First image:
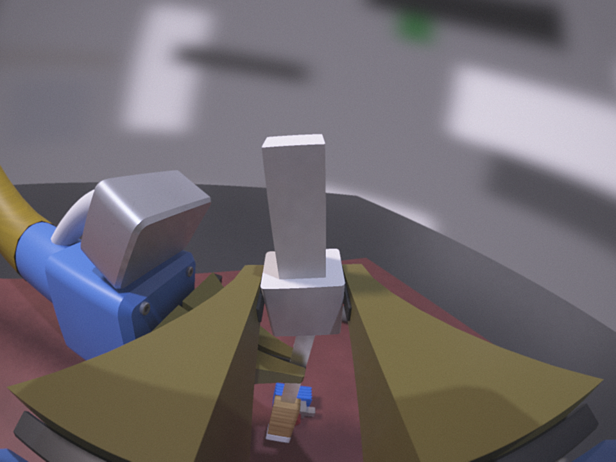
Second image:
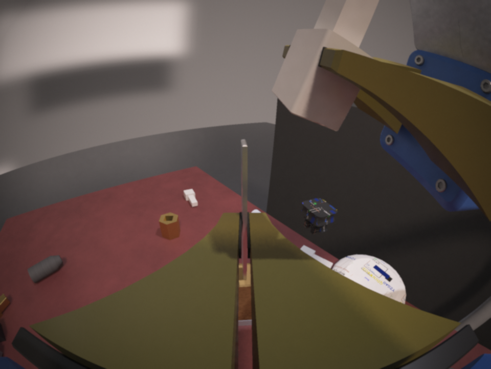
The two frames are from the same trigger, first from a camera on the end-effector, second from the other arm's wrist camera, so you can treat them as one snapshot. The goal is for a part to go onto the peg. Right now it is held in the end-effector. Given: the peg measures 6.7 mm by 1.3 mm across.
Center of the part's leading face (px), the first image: [306, 317]
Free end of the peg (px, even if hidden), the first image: [310, 316]
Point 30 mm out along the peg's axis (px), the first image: [329, 237]
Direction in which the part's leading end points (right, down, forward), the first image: [0.04, 0.83, 0.55]
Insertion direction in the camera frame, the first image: [-0.20, 0.94, 0.27]
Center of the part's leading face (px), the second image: [302, 108]
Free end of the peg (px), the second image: [244, 141]
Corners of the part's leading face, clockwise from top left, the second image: [270, 90], [309, 105], [338, 132], [290, 113]
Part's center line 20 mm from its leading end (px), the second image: [334, 39]
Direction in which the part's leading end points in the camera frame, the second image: [-0.32, 0.75, 0.58]
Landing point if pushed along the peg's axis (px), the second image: [299, 144]
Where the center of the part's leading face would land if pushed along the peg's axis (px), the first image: [300, 341]
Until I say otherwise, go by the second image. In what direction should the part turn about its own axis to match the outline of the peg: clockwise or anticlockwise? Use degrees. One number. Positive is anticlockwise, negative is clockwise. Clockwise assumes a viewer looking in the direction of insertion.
-5
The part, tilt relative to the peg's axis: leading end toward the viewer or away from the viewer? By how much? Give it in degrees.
9° away
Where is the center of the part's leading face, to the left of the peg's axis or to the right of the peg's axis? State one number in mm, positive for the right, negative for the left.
15
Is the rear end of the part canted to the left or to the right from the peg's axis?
Right
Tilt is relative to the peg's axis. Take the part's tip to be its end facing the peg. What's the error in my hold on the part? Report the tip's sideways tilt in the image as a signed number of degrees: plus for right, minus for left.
-20°
